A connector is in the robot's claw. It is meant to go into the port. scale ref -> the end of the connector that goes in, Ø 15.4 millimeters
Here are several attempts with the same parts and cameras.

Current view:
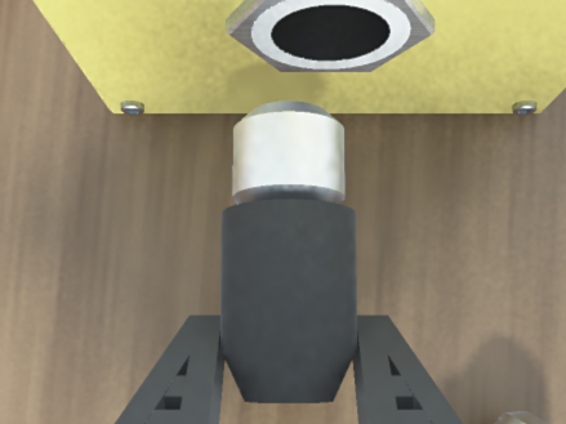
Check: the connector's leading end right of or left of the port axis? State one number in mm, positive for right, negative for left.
-5.7

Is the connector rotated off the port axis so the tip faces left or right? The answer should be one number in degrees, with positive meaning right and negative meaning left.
0

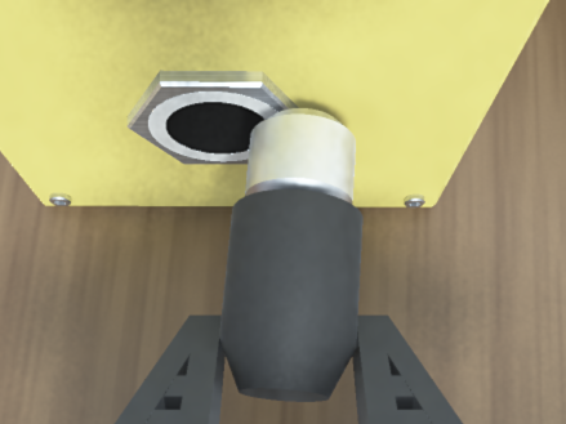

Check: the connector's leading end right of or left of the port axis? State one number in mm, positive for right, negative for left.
12.8

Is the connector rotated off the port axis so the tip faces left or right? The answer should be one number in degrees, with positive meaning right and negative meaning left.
4

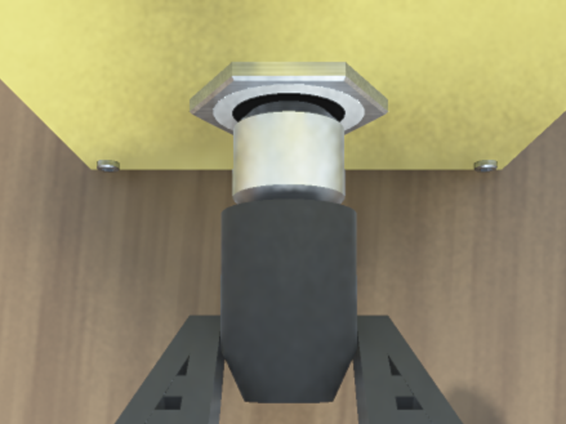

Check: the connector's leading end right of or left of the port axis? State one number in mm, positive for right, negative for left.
0.0

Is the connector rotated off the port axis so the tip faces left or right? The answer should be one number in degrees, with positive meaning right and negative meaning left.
0

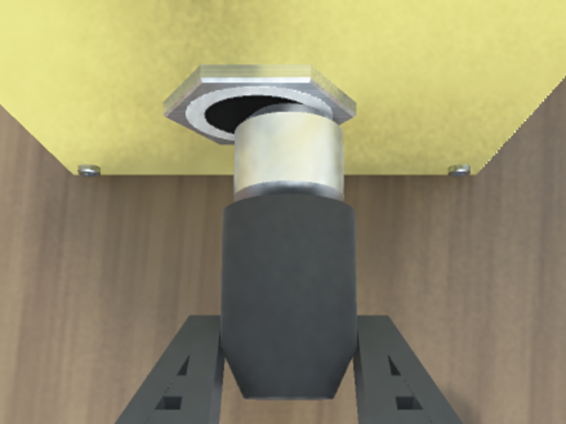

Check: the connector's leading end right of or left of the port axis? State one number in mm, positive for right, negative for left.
4.2

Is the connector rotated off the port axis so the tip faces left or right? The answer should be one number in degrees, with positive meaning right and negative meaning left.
0
